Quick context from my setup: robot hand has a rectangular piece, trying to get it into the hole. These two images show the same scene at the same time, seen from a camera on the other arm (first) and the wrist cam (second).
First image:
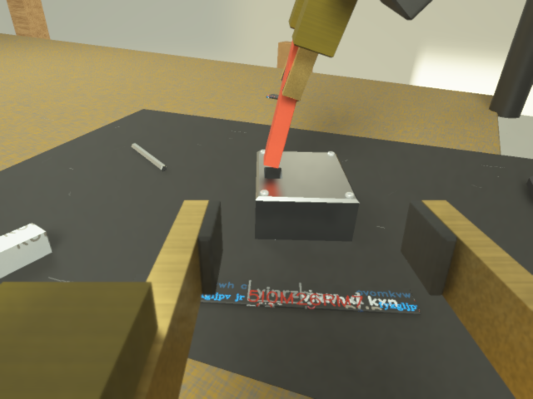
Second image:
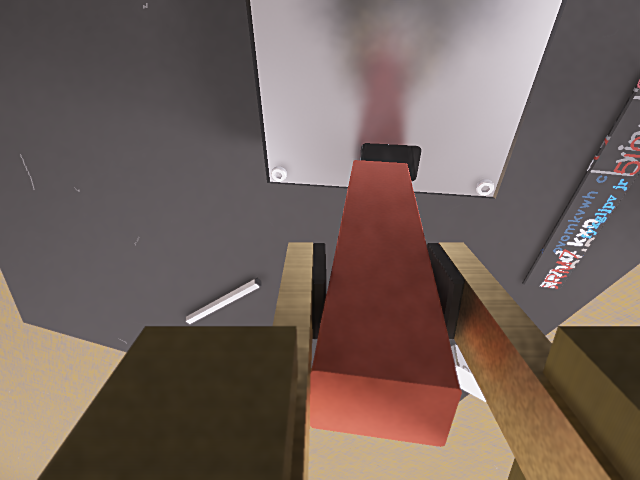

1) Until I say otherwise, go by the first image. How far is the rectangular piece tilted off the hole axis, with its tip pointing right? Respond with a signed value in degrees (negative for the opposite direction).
-10.9

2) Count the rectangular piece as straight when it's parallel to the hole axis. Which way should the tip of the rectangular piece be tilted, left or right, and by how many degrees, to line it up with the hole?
Right, 10.9 degrees

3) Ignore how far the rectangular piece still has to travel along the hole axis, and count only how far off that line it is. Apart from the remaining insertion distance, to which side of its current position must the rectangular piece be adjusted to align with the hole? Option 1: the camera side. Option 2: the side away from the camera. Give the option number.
1

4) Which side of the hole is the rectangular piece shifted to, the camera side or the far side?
The far side, 3.1 mm.
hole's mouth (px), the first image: (273, 172)
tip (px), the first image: (270, 161)
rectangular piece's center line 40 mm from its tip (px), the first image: (284, 107)
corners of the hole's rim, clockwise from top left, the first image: (264, 166), (281, 167), (282, 178), (264, 178)
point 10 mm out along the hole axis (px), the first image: (273, 159)
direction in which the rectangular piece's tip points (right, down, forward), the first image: [-0.22, 0.85, 0.49]
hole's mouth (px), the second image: (389, 162)
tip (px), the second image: (378, 178)
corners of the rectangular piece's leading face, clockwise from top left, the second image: (353, 159), (407, 163), (403, 195), (351, 191)
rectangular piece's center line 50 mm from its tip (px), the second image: (379, 262)
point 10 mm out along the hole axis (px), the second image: (389, 178)
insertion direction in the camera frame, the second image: [0.14, -0.64, 0.76]
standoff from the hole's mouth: 7.1 mm
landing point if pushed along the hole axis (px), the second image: (378, 167)
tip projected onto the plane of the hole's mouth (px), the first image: (270, 170)

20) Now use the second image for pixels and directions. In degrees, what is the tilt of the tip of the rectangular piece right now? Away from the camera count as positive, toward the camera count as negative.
+10.9°

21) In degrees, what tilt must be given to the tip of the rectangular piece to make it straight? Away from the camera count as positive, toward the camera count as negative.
-10.9°
